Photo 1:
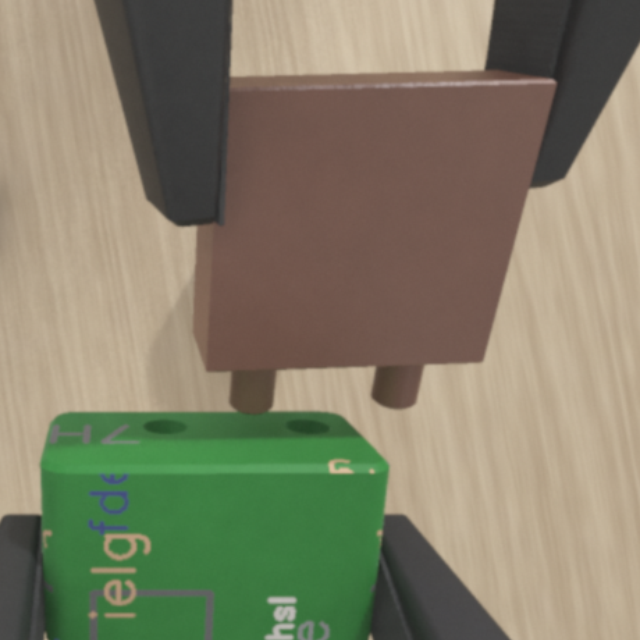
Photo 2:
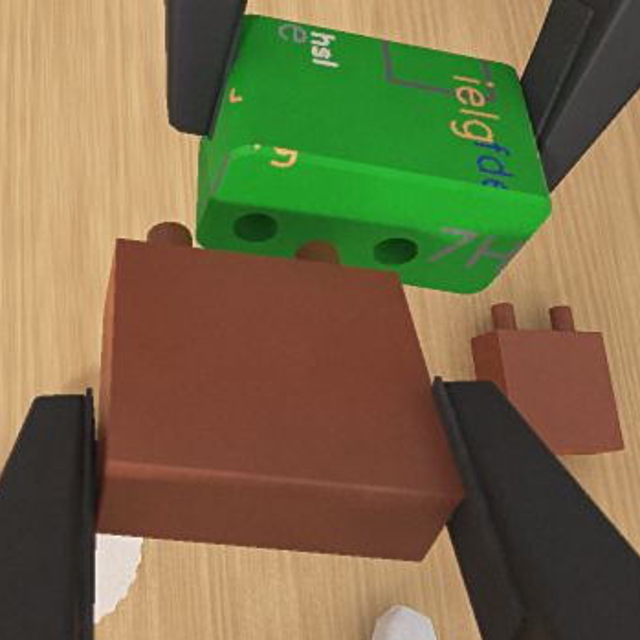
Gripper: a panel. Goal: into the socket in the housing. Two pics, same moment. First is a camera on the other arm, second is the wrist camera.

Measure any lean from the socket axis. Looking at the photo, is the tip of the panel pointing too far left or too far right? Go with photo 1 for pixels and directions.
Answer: It's pointing too far left.

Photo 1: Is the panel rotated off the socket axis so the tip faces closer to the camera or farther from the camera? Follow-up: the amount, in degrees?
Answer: Farther, 12°

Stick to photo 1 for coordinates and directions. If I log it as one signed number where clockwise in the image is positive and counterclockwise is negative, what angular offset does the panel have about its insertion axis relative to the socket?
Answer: -2°

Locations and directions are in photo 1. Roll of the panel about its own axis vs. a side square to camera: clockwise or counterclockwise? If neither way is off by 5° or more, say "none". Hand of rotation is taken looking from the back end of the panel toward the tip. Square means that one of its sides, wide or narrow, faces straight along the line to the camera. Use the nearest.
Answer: Counterclockwise

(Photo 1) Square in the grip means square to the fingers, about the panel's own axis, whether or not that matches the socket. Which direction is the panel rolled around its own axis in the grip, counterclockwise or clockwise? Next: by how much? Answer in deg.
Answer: Clockwise, 10°
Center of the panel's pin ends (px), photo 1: (322, 403)
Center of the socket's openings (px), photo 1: (236, 426)
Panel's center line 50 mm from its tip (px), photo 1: (367, 93)
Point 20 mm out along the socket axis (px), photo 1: (241, 314)
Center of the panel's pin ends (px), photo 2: (243, 246)
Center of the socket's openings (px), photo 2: (325, 240)
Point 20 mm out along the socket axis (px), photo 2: (333, 339)
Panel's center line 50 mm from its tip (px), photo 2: (273, 502)
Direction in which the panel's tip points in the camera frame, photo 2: [0.00, -0.65, 0.76]
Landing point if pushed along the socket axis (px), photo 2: (242, 225)
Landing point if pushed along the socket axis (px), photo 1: (319, 426)
